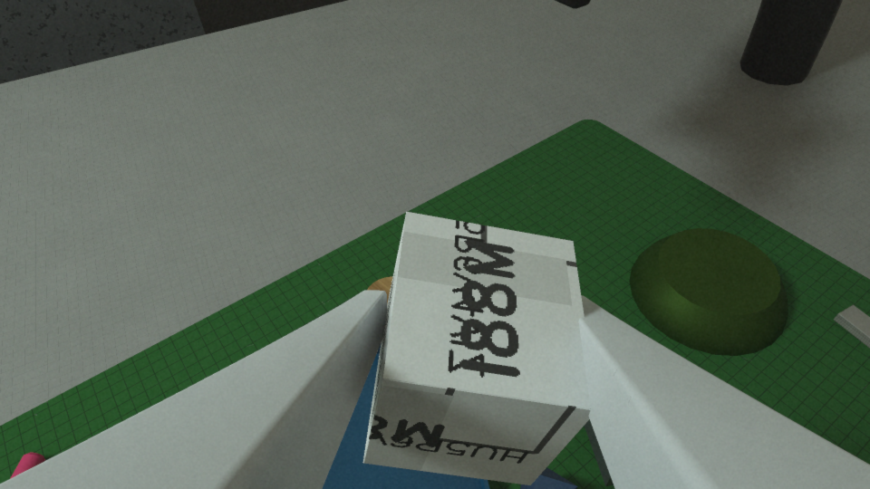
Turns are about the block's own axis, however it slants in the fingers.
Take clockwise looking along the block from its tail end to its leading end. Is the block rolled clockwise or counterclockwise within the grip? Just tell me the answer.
Clockwise
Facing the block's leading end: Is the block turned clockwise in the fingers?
No
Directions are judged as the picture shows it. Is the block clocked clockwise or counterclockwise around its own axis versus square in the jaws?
Clockwise
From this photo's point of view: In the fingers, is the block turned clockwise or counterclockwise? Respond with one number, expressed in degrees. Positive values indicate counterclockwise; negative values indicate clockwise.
-13
